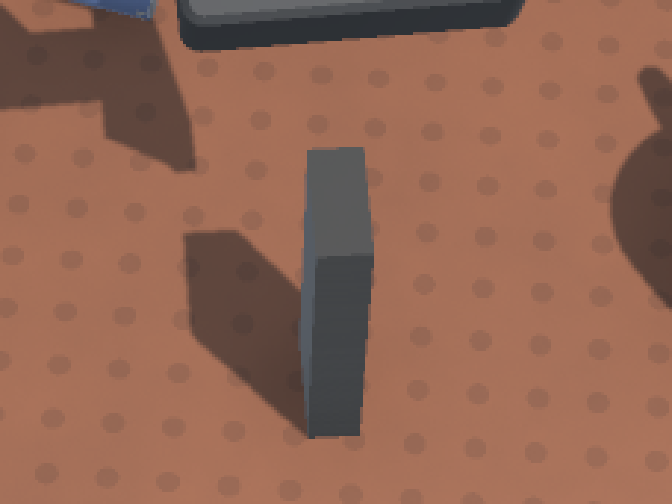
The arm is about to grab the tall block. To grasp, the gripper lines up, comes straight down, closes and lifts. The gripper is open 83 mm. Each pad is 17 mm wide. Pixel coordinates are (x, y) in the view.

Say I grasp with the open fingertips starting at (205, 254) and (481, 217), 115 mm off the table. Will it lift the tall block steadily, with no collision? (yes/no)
yes
